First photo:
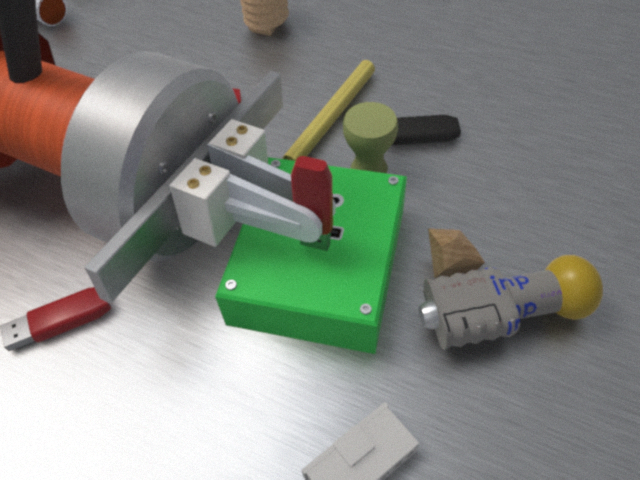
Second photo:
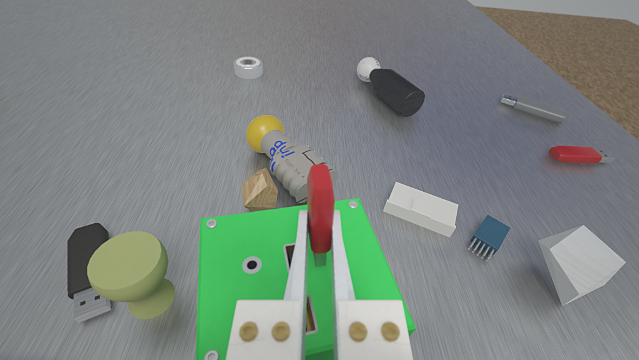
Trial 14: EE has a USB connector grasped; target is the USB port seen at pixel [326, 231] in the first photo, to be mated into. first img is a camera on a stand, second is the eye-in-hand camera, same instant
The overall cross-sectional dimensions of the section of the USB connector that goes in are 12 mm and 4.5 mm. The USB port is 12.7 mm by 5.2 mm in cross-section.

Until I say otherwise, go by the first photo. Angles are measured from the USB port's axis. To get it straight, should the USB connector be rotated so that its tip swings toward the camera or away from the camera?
Away from the camera

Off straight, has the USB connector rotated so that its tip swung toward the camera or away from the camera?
Toward the camera

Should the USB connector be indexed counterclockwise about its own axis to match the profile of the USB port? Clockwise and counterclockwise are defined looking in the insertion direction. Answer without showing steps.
Yes

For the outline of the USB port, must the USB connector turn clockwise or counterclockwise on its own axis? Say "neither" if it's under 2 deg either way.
Counterclockwise

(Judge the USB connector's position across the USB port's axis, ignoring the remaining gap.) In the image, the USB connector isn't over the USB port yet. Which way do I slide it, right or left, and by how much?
Right, 5.0 mm

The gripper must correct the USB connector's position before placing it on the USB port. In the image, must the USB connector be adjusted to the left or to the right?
To the right

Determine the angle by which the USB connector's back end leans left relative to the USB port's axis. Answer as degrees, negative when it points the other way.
-1

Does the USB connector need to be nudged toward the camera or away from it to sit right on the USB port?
Away from it

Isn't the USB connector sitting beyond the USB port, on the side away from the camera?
No

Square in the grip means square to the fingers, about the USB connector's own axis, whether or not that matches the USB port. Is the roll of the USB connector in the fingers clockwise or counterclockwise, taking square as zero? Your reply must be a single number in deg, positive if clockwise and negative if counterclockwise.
-9

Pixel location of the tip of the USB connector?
(315, 244)

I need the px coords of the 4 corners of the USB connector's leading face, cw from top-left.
(303, 237), (330, 243), (327, 251), (300, 245)

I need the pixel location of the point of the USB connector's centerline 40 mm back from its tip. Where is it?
(311, 175)

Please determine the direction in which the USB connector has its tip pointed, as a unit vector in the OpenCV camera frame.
[0.03, 0.63, 0.78]

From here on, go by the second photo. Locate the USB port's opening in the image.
(293, 257)

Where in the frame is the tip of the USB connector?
(318, 253)

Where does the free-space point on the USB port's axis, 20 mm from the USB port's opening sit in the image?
(294, 230)

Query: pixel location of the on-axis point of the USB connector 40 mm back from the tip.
(320, 188)

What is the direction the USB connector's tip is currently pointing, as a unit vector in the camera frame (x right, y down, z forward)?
[-0.02, 0.70, 0.71]

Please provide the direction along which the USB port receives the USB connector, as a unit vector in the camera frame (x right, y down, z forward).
[-0.08, 0.71, 0.70]

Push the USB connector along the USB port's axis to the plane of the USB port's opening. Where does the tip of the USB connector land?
(317, 258)

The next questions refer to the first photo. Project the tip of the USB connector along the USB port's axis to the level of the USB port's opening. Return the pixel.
(315, 249)
